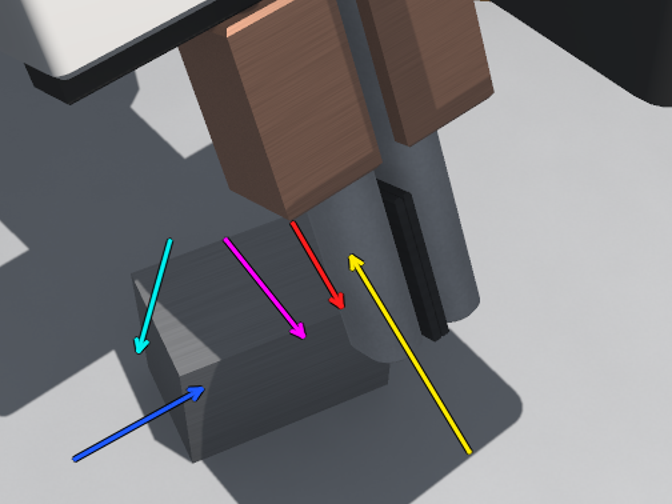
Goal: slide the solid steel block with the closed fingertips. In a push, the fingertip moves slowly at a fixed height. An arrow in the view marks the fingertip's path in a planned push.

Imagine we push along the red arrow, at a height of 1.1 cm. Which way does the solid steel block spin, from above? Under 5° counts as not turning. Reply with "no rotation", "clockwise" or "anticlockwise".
clockwise
